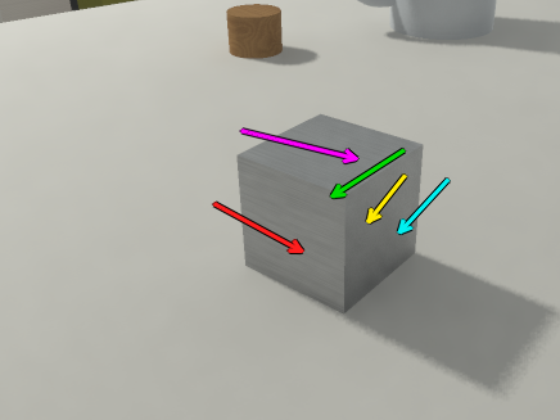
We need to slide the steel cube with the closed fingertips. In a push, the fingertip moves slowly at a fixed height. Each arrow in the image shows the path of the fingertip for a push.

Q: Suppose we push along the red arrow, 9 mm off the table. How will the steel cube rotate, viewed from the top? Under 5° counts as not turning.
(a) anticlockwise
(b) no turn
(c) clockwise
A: a

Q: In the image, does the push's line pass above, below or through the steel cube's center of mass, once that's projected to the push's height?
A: Below it

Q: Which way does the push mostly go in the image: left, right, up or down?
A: right

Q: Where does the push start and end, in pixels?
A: From (215, 204) to (301, 250)
